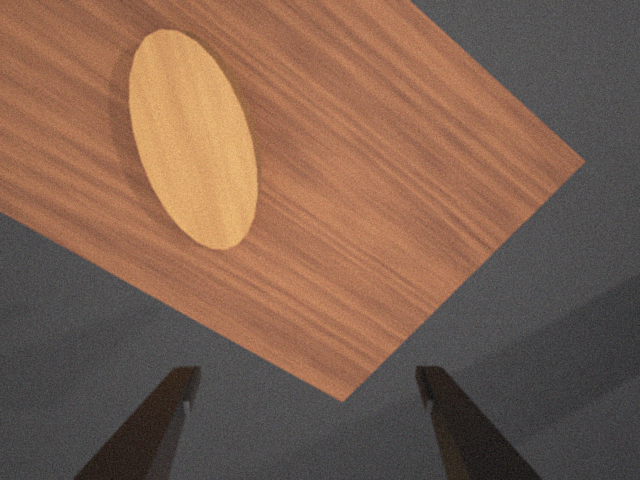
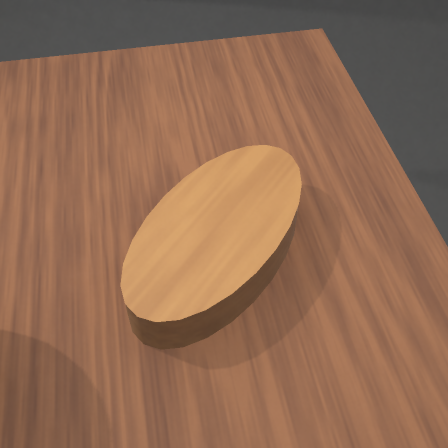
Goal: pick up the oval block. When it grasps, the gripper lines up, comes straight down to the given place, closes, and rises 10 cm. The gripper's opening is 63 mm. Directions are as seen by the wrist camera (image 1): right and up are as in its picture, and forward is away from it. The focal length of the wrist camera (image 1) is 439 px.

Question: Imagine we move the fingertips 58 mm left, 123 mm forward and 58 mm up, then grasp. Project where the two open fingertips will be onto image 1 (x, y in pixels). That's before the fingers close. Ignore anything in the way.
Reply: (158, 205) and (268, 206)

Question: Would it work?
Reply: Yes.

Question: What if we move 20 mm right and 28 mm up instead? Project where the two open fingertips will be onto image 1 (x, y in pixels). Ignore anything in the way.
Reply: (268, 274) and (481, 275)

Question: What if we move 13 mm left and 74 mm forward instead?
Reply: (217, 323) and (353, 323)

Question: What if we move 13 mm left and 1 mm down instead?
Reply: (158, 375) and (372, 374)

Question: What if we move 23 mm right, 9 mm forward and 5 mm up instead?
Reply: (280, 346) and (480, 346)

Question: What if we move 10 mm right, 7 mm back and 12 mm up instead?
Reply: (229, 335) and (455, 335)

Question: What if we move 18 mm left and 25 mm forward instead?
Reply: (170, 349) and (349, 349)
